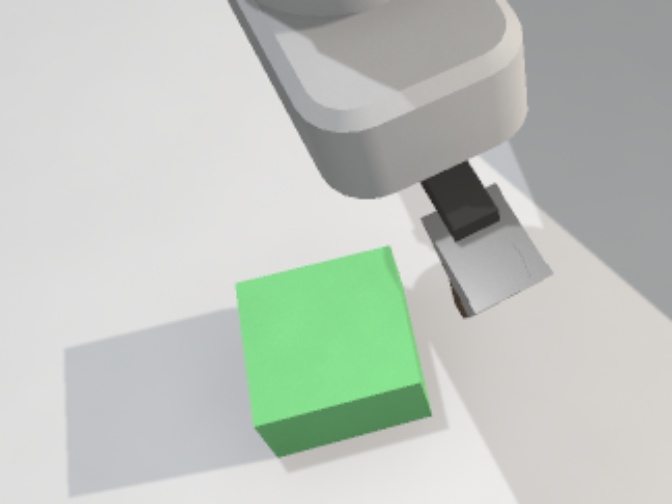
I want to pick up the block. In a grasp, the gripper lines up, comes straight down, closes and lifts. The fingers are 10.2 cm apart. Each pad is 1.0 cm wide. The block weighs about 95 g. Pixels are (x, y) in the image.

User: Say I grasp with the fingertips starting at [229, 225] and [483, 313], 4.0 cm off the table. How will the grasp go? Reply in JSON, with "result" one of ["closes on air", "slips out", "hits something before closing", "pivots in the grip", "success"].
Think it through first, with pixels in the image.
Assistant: Way in: clear.
Between the pads: nothing. They close 0.7 cm short of it.
Answer: {"result": "closes on air"}
